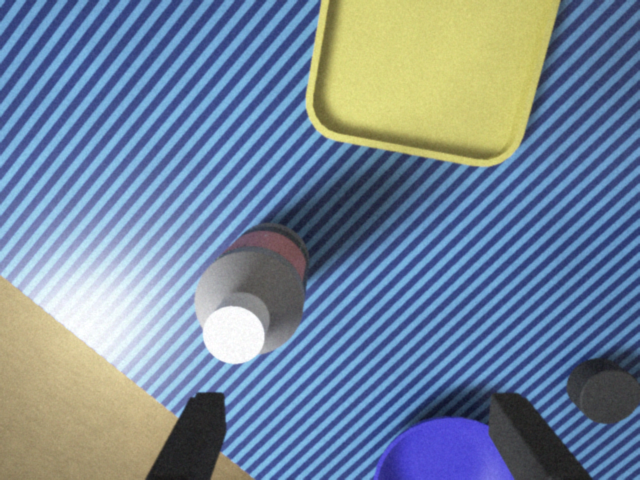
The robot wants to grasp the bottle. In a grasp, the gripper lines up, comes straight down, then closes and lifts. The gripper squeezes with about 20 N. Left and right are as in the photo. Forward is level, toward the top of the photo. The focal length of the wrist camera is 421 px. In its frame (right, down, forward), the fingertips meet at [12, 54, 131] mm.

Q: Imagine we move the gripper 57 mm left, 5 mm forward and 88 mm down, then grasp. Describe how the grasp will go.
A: It's held firmly, and lifts cleanly.

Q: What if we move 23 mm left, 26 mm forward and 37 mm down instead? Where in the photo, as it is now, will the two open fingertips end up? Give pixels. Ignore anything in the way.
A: [184, 295] and [396, 295]

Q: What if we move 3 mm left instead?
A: [215, 413] and [477, 414]

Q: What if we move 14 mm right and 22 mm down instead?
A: [278, 376] and [504, 377]

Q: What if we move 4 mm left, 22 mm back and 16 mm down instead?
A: [228, 440] and [456, 441]

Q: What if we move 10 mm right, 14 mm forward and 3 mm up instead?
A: [255, 376] and [529, 377]

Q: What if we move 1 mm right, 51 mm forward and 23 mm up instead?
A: [198, 277] and [548, 277]

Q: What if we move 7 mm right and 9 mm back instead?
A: [249, 438] and [508, 439]
